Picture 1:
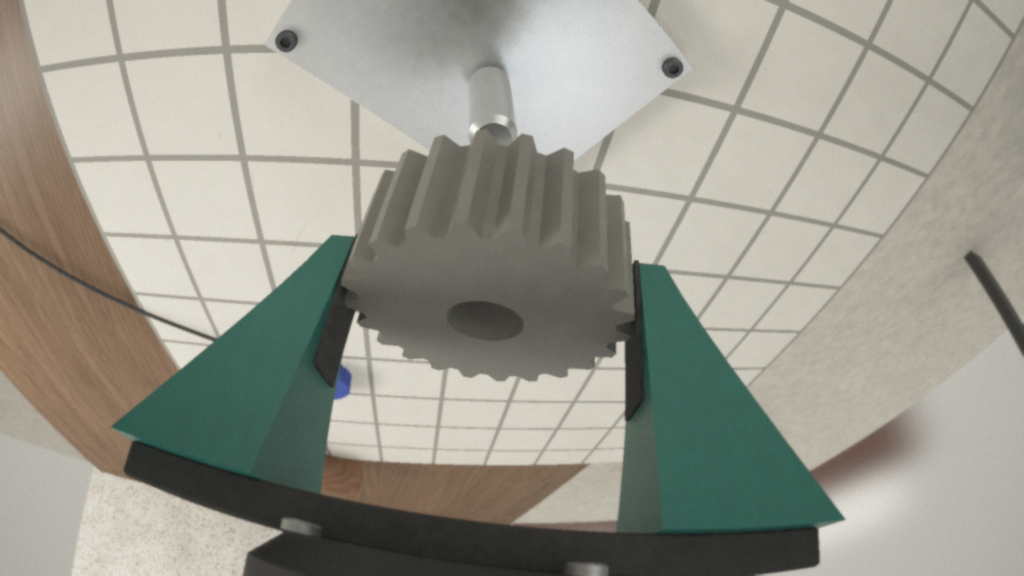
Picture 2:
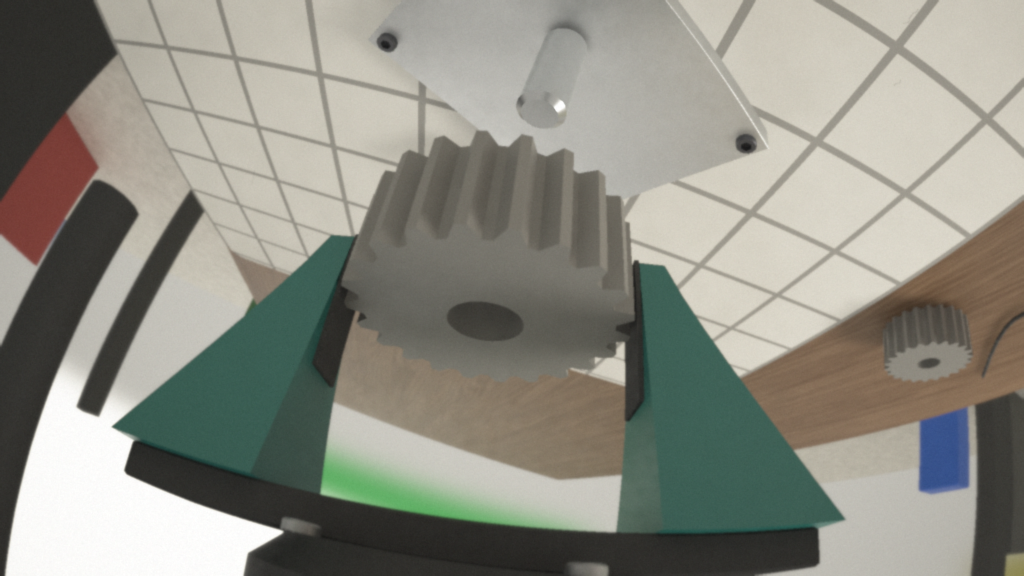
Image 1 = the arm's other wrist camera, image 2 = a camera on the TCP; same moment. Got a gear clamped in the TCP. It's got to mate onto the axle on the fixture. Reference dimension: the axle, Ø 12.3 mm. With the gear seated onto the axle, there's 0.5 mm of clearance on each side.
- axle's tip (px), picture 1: (493, 138)
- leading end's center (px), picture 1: (498, 233)
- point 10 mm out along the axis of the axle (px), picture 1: (495, 161)
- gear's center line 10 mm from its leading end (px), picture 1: (492, 275)
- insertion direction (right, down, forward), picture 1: [-0.07, -0.76, 0.64]
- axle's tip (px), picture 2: (539, 114)
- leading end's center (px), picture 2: (498, 234)
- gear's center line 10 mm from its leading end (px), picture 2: (492, 275)
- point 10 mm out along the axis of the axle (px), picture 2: (529, 142)
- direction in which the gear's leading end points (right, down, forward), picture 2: [0.10, -0.82, 0.56]
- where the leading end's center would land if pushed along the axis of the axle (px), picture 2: (541, 116)
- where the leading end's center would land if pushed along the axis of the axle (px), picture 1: (491, 136)

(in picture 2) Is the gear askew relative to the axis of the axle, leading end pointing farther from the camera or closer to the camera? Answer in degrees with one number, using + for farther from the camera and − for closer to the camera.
8.1

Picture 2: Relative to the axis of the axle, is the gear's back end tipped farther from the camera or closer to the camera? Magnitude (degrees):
8.1° closer

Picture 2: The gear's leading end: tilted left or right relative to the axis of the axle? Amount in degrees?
8.1° left

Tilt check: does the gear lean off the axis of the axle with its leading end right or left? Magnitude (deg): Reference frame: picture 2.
8.1° left
